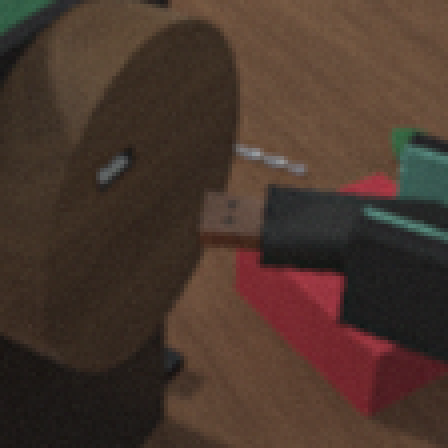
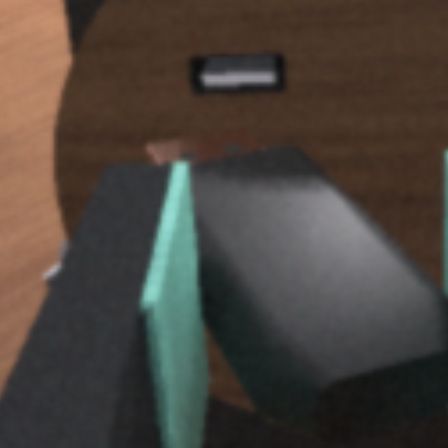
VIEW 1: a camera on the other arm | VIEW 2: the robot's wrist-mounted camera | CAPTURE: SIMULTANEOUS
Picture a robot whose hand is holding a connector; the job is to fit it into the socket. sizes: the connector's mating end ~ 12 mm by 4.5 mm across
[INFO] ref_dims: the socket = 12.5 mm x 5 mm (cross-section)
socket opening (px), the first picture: (116, 168)
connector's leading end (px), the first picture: (201, 218)
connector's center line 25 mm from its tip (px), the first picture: (328, 231)
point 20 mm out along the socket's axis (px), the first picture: (200, 198)
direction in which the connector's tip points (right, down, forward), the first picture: [-0.99, -0.10, 0.04]
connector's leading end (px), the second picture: (197, 152)
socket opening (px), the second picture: (237, 74)
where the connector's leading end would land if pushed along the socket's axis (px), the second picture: (214, 88)
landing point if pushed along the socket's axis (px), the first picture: (108, 183)
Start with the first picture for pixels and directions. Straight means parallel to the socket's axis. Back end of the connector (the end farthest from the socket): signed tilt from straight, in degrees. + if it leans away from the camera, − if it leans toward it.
18°
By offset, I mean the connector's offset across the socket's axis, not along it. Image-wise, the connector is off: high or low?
Low
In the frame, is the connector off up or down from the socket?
down
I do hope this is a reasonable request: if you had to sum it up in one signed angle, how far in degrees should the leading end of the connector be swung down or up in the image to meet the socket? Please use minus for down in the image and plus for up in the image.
+14°
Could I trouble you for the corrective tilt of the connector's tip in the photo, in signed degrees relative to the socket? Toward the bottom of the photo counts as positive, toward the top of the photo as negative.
-14°
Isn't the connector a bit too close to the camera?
Yes
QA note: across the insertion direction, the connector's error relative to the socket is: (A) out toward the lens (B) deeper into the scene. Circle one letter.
A
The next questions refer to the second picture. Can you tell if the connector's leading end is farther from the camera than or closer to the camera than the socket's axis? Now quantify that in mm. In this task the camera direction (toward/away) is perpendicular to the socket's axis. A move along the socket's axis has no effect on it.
farther, 3 mm
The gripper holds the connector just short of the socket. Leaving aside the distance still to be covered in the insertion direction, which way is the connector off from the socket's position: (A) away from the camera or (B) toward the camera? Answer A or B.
A
